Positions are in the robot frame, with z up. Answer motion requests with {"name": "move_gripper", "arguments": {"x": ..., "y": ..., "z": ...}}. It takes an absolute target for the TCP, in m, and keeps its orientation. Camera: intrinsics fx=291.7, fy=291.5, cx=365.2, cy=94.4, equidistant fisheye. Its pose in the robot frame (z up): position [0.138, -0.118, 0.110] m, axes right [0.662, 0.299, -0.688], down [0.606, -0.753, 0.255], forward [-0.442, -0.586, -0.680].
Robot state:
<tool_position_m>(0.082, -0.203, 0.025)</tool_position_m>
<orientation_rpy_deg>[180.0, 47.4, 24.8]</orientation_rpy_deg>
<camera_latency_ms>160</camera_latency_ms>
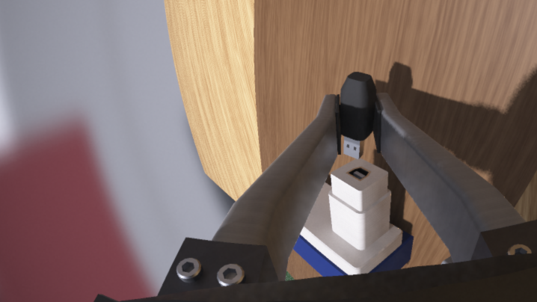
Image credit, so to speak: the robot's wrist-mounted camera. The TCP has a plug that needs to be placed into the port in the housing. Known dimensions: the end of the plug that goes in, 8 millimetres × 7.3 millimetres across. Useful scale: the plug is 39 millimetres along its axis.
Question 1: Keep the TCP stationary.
{"name": "move_gripper", "arguments": {"x": 0.082, "y": -0.203, "z": 0.025}}
